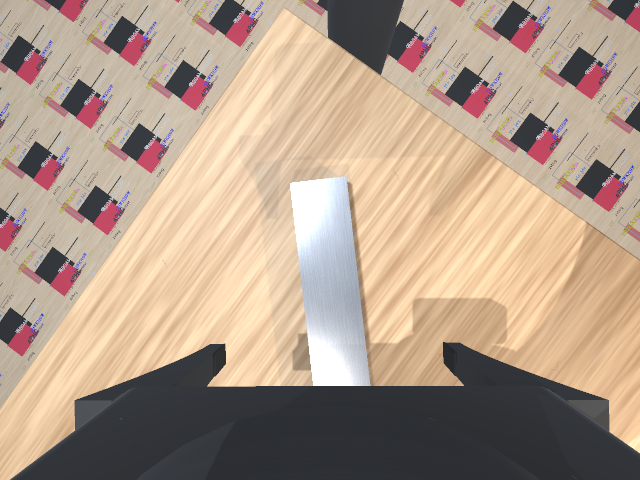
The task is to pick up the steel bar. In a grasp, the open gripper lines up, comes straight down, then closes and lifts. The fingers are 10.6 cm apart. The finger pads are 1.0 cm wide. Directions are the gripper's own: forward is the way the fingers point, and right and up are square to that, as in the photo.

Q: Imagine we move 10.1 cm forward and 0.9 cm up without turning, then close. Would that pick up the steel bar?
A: Yes.

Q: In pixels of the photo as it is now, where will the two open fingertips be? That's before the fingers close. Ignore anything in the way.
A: (266, 297) and (398, 295)

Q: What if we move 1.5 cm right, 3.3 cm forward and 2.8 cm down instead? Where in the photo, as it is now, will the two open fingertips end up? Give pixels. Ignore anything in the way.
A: (269, 379) and (449, 379)

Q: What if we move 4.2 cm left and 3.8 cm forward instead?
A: (179, 331) and (351, 330)

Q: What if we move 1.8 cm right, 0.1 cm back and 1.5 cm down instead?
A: (261, 384) and (481, 384)

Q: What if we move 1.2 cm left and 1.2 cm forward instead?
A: (210, 345) and (411, 344)

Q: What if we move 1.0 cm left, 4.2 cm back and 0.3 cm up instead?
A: (161, 386) and (455, 385)

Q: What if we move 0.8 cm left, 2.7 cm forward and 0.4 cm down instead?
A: (227, 343) and (412, 342)

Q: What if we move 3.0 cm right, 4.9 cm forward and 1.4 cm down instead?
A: (297, 348) and (464, 347)

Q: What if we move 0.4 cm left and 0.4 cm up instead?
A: (218, 345) and (435, 344)
